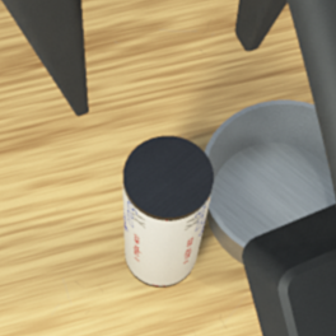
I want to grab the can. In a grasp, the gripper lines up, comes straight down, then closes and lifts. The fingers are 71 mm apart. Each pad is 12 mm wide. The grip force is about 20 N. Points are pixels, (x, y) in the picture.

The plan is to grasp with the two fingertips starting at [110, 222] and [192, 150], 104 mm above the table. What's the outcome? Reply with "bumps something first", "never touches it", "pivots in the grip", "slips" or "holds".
holds
